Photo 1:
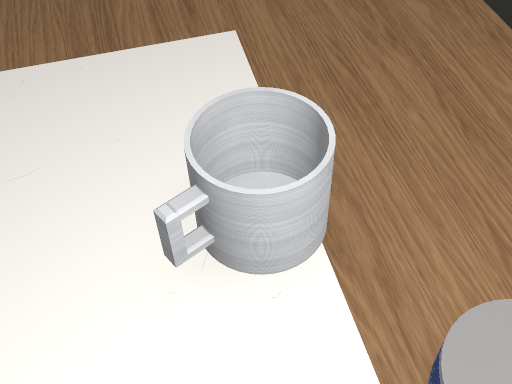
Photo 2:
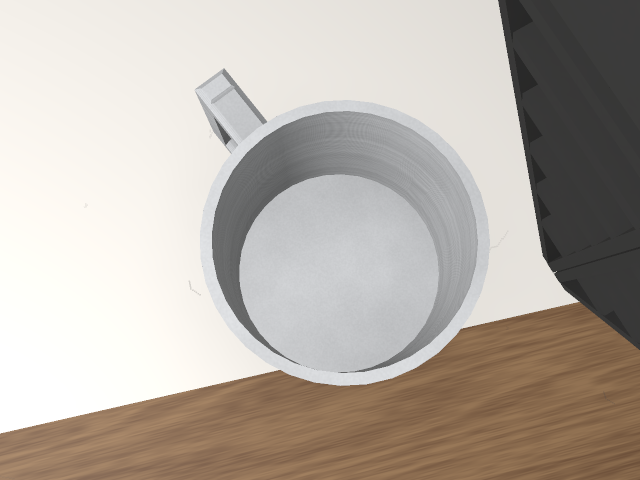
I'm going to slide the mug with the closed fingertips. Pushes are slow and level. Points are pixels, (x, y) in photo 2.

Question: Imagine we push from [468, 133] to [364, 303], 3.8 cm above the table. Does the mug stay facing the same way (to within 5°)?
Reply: No
